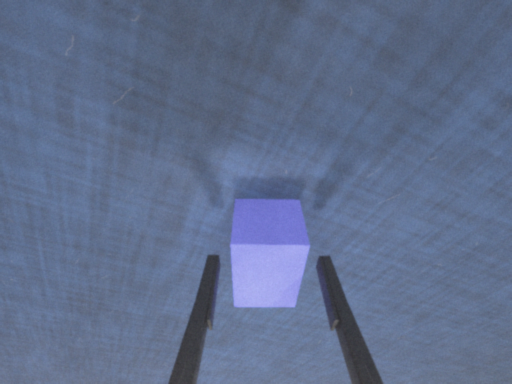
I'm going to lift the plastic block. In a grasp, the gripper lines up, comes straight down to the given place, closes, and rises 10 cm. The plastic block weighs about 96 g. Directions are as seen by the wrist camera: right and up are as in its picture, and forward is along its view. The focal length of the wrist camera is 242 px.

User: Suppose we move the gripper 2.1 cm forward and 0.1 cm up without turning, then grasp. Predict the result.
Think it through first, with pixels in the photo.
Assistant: Open fingertips: (224, 250) and (308, 251)
Their height above the table: 1.8 cm
Way in: clear.
The fingers overlap it by 2.0 cm from their tips.
Width at the pads: 4.1 cm
Once gripped, the pads press on it head-on.
Weight: about 96 g
Center of mass: (265, 254), 0.3 cm horizontally from the middle of where it's gripped
The pads can hold that.
Answer: It's held firmly, and lifts cleanly.

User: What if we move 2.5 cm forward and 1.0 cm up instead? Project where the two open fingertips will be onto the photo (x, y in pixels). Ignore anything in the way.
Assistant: (226, 235) and (308, 236)

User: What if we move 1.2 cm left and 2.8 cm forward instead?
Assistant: (209, 248) and (290, 249)
